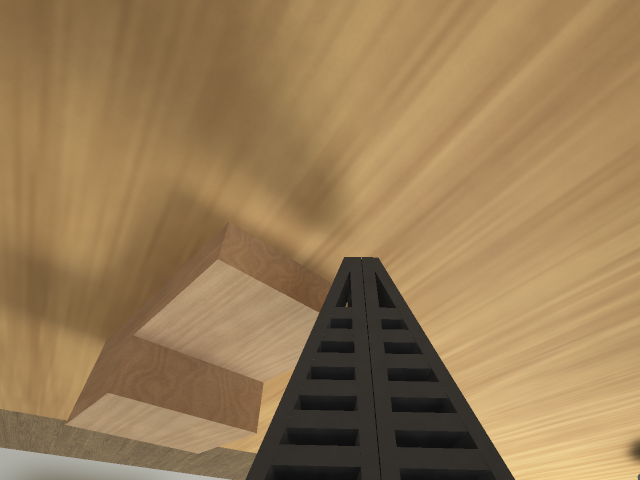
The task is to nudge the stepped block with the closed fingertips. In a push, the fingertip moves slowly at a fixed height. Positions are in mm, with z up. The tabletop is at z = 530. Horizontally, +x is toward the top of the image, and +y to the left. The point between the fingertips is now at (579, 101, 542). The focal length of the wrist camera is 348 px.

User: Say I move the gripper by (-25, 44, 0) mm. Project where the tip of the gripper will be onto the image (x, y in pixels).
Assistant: (230, 314)

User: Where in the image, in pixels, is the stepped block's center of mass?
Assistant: (198, 363)

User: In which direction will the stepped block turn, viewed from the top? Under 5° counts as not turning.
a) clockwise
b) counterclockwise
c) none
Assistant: b

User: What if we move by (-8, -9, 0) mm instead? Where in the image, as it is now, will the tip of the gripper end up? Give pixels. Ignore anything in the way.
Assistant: (387, 288)

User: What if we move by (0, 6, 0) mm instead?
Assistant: (339, 273)

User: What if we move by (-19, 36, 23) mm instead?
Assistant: (237, 373)

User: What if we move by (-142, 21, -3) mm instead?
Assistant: (304, 417)

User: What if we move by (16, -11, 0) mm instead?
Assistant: (405, 236)
